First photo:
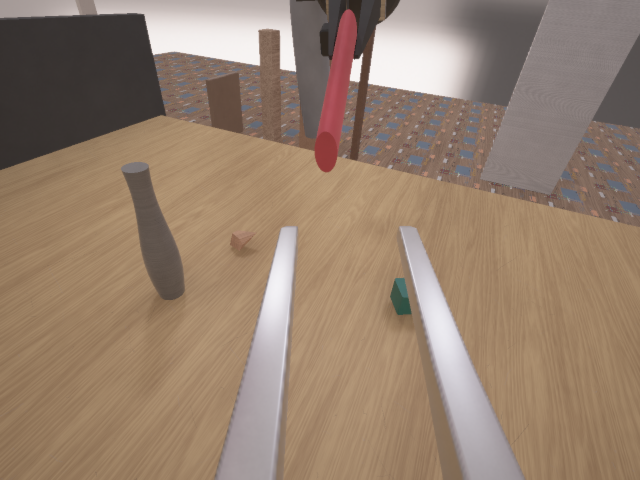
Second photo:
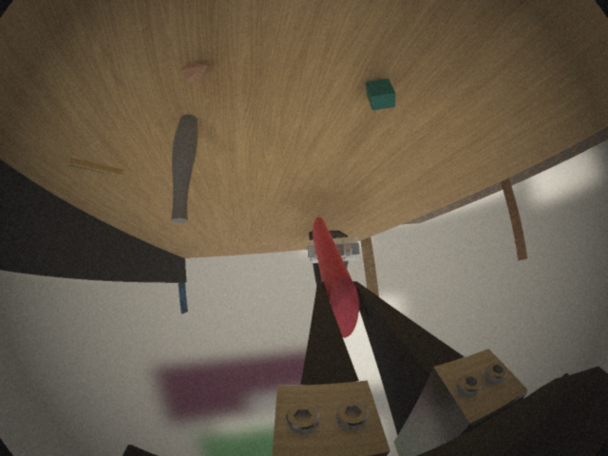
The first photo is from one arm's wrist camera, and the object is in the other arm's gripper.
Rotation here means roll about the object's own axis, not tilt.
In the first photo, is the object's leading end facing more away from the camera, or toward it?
toward
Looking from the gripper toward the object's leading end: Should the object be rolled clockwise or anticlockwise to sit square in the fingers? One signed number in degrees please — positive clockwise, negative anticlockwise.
6
